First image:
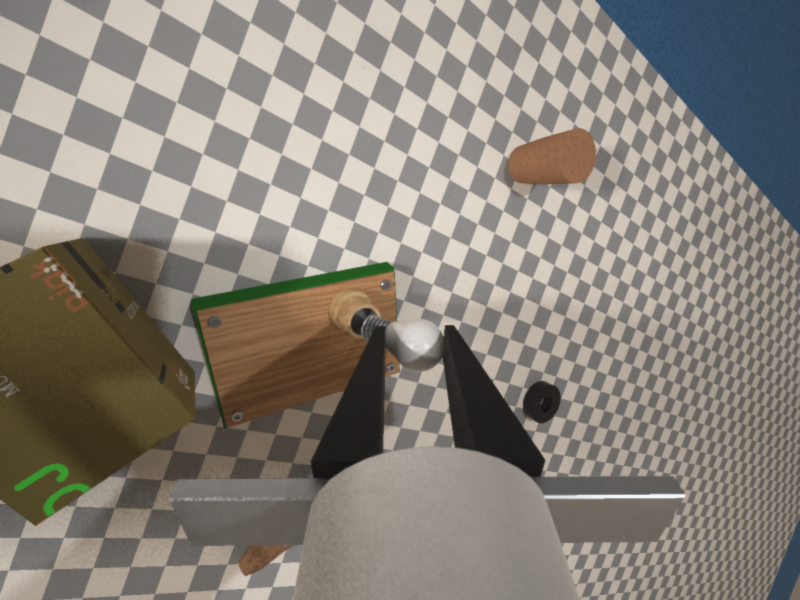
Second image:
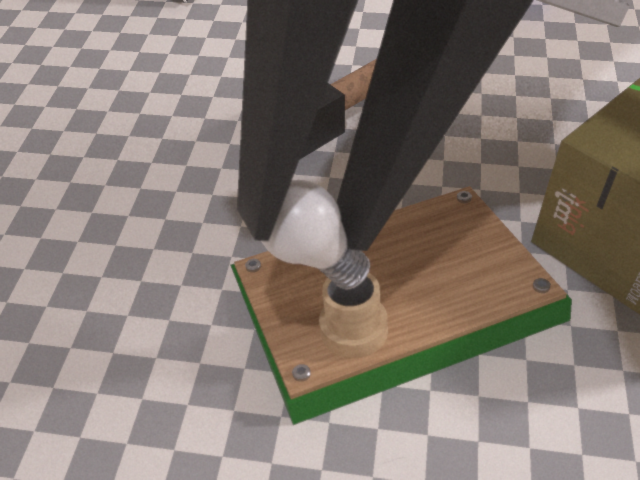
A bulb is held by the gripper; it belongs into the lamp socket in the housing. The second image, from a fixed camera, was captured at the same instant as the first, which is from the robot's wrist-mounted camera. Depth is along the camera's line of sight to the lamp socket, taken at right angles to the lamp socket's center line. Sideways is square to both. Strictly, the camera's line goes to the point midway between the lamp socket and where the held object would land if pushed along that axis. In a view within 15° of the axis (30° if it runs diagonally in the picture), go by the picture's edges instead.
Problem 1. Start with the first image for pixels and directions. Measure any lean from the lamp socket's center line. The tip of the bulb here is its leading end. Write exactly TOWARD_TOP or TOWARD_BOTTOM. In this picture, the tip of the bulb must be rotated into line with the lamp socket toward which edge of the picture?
TOWARD_TOP

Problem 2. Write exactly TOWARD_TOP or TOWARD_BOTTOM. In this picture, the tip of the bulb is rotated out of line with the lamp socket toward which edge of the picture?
TOWARD_BOTTOM

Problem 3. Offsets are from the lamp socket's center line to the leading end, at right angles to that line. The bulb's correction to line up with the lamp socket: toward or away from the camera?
Away

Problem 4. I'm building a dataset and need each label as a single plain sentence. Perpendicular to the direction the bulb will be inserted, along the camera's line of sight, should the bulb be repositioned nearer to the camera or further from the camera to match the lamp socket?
It should be repositioned further from the camera.

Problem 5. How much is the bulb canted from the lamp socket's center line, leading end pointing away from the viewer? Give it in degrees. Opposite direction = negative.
-25
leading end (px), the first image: x=368, y=326
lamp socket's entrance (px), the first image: x=364, y=321
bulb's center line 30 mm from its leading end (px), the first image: x=428, y=348
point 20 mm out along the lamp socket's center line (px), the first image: x=383, y=338
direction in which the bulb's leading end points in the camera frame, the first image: [-0.85, -0.27, 0.45]
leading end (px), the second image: x=353, y=272
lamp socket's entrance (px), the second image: x=350, y=289
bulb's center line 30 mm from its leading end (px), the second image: x=288, y=212
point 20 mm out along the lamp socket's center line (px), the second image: x=346, y=238
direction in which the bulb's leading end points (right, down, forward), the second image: [0.59, 0.54, 0.60]
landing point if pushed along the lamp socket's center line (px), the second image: x=354, y=289
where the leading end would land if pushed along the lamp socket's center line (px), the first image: x=362, y=321
